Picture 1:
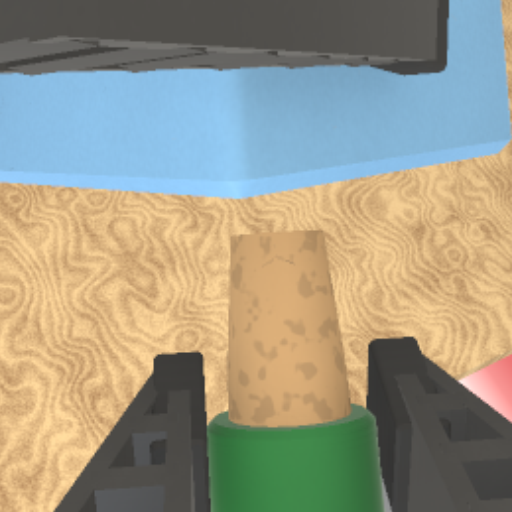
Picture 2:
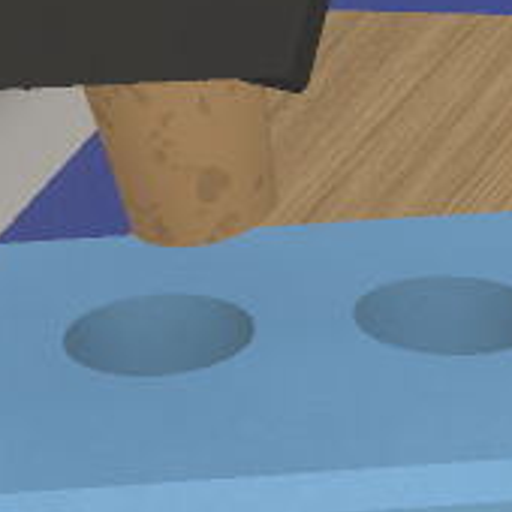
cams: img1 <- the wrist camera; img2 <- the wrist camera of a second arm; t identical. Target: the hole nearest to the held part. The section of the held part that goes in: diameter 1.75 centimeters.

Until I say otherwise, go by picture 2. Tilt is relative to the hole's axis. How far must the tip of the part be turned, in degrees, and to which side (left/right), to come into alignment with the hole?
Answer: 8 degrees, left
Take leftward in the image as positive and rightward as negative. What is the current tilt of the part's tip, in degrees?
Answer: -8°
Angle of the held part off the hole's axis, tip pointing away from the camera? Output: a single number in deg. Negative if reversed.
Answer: +8
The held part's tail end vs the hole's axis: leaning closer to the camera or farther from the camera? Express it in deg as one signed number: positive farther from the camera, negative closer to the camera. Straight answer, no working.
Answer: -8
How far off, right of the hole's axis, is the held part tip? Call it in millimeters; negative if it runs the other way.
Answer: +4.9
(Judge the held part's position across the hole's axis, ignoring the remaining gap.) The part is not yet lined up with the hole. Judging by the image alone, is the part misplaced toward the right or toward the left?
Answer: Toward the right
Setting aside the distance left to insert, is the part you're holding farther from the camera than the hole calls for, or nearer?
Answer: Farther
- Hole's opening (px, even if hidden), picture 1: (276, 169)
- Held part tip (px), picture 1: (276, 233)
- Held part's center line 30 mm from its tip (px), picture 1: (292, 445)
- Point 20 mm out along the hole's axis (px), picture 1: (285, 307)
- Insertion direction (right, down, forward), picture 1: [-0.06, -1.00, 0.05]
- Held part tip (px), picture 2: (203, 209)
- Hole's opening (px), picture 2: (159, 331)
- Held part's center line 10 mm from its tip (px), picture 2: (183, 114)
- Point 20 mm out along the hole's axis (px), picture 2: (145, 125)
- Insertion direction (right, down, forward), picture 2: [0.05, 0.98, 0.19]
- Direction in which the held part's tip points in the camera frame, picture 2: [0.19, 0.93, 0.31]
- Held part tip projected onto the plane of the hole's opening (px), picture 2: (209, 311)
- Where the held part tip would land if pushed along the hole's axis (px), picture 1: (272, 165)
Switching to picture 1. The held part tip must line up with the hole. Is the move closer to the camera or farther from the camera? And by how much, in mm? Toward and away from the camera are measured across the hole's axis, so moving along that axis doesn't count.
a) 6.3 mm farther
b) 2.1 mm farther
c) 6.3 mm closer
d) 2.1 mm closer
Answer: c
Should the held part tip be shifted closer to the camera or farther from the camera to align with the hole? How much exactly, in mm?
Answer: Closer, 6.3 mm
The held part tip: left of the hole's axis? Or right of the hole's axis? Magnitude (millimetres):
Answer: Left, 0.6 mm
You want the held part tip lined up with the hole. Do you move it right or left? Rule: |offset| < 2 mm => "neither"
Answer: neither
